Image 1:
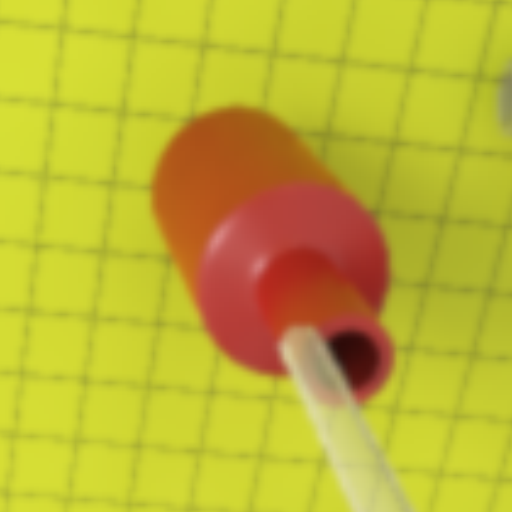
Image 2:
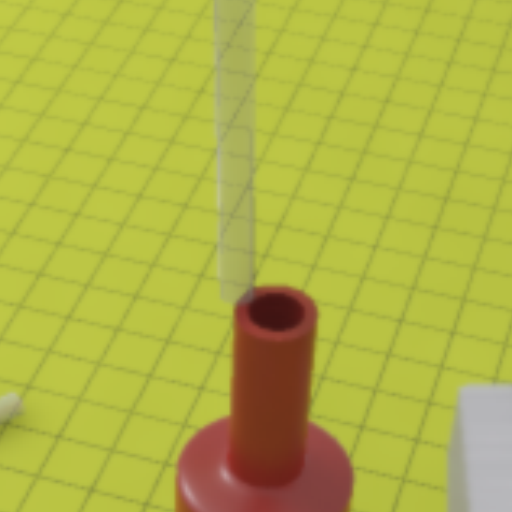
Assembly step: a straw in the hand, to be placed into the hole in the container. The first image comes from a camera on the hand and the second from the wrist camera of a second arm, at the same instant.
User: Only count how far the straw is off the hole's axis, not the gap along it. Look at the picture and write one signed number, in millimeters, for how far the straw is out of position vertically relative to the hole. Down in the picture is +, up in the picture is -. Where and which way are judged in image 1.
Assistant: -2.3 mm
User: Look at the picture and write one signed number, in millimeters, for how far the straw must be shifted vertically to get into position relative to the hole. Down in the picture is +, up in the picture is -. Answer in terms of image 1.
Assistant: +2.3 mm
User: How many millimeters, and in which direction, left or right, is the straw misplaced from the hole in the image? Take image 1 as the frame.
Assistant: 6.1 mm, left
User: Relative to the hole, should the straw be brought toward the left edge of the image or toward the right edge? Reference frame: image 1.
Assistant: It should be brought toward the right edge.
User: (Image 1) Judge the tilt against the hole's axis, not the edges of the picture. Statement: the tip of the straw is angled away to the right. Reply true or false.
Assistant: true
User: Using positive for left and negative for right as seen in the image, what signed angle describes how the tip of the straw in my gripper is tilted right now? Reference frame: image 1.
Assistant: -3°
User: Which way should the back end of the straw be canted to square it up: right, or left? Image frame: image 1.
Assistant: It should be canted right.
